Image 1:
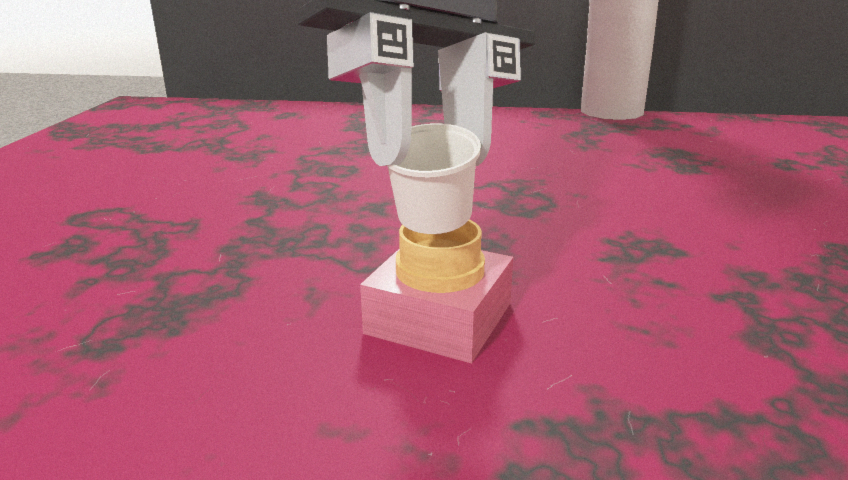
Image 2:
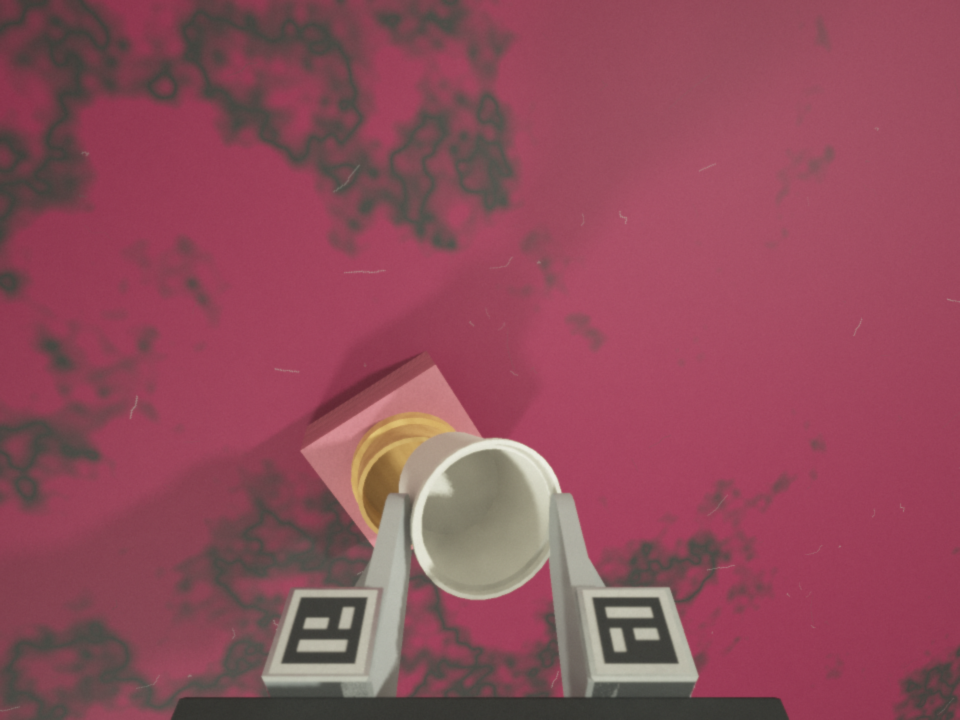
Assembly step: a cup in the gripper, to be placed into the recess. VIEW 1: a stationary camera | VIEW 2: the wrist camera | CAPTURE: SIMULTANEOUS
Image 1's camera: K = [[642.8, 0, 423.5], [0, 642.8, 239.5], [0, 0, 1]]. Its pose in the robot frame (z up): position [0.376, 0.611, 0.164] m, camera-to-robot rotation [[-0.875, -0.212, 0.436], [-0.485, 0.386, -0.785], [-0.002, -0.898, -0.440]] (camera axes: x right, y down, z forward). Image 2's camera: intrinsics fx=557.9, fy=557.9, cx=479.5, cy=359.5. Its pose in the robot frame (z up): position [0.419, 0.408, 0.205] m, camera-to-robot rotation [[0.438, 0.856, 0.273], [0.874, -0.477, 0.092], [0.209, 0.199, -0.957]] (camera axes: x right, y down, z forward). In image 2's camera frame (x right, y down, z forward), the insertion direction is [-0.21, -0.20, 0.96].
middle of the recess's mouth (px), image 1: (440,230)
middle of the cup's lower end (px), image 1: (434,211)
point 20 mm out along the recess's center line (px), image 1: (440,187)
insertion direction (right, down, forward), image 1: [0.00, 0.90, 0.44]
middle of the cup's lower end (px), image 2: (451,484)
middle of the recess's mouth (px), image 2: (416,492)
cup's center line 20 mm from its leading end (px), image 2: (476,506)
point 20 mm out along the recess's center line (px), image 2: (424,523)
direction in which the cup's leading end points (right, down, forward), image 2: [-0.36, -0.07, 0.93]
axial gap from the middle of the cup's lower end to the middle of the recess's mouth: 13.8 mm
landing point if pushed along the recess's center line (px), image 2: (444,465)
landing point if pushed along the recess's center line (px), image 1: (434,242)
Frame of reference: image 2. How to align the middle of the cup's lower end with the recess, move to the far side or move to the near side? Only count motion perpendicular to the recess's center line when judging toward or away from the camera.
far side
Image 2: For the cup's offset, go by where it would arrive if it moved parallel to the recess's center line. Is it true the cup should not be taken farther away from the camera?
No
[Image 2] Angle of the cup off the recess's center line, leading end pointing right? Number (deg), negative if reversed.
-11
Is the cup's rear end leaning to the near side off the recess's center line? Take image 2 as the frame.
yes
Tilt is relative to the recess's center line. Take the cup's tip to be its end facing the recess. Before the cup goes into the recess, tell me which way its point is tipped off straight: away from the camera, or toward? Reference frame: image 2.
Away
